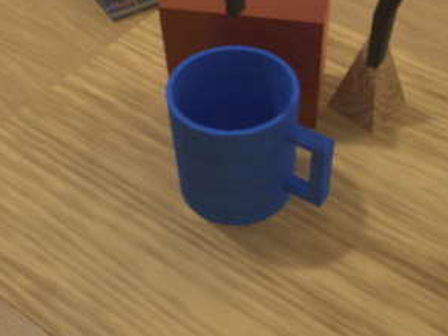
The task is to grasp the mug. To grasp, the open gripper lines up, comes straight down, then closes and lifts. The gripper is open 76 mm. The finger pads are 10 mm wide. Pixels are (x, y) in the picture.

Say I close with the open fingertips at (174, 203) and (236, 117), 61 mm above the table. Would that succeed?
Yes.
